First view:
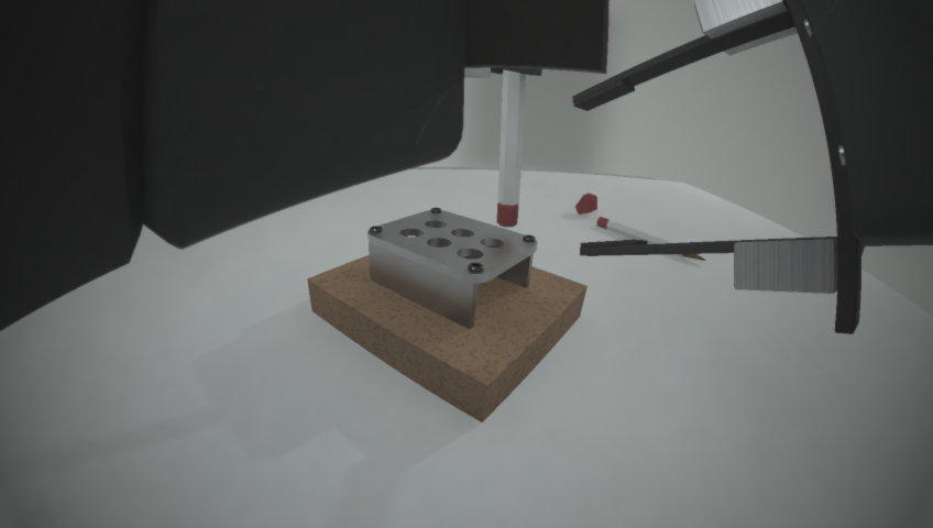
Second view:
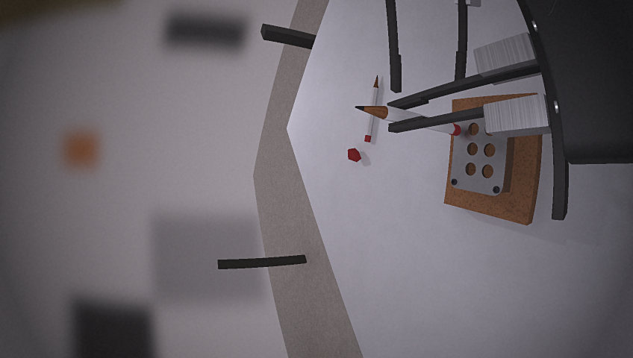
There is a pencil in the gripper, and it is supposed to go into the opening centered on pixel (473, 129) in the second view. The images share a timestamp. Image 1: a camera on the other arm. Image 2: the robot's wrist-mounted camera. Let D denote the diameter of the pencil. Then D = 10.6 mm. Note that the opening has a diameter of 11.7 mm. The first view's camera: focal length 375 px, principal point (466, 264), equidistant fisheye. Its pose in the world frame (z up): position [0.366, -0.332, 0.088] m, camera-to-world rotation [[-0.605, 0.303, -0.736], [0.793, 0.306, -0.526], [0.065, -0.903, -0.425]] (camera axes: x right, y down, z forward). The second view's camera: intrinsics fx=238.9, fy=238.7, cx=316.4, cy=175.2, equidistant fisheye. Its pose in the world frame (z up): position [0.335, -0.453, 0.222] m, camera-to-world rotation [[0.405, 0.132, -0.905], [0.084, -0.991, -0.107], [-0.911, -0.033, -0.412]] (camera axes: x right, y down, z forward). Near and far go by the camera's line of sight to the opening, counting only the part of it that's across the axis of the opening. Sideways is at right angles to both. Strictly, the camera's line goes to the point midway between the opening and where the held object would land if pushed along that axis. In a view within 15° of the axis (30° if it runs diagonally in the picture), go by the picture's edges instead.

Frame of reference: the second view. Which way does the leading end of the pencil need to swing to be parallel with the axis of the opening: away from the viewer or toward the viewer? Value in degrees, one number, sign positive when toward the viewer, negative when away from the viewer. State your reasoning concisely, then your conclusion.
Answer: If it were straight, the pencil would be seen about 34° from end-on
It's seen about 31° from end-on
Its back end leans 34 - 31 = 3° toward the viewer, so its leading end points away from the viewer
So: +3

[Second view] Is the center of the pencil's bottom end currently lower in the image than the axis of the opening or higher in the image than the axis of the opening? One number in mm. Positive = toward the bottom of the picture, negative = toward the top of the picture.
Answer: +6.3

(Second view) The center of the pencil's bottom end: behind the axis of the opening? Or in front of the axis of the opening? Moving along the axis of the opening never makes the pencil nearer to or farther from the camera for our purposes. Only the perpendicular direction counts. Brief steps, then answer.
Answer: The second view: leading end at (456, 130), opening at (473, 129)
The first view: leading end at (506, 224), opening at (492, 242)
Let g be the gap along the axis, d the offset away from the second view's camera, and s the offset downward in the second view
s ≈ 6.3 mm
In the second view it looks 14.8 mm out along the axis: 0.5 g + 0.86 d - 0.02 s = 14.8
In the first view it looks 10.0 mm out along the axis: 0.93 g + 0.25 d + 0.27 s = 10.0
Solving: g = 5.0 mm, d = 14.4 mm
So: Behind

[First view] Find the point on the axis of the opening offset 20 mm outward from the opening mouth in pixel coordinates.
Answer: (496, 202)

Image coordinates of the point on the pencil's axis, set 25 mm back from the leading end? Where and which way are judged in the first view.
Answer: (509, 175)

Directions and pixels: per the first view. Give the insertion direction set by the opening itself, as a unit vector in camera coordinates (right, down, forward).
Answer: [-0.07, 0.90, 0.43]

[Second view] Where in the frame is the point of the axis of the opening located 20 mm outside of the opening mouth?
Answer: (462, 125)

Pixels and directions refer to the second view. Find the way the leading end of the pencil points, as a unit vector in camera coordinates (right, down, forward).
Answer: [0.90, 0.00, 0.44]

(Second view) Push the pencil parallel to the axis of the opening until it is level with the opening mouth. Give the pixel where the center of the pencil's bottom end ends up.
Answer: (459, 131)

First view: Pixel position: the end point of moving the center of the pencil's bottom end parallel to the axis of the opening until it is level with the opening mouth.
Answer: (505, 233)
